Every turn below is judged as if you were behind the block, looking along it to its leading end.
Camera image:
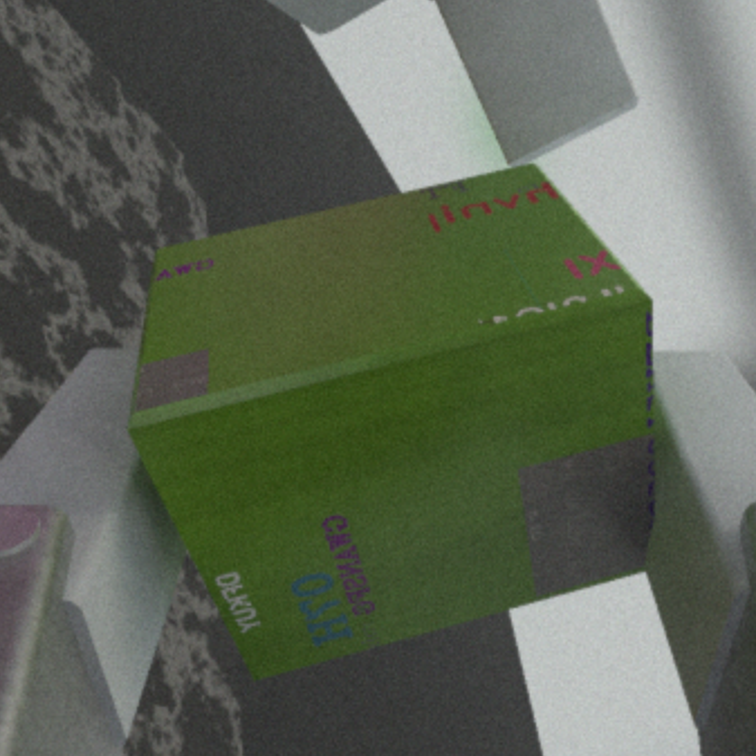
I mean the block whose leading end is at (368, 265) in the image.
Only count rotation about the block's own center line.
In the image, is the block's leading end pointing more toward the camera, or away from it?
toward
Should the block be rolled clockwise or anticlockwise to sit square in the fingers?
anticlockwise
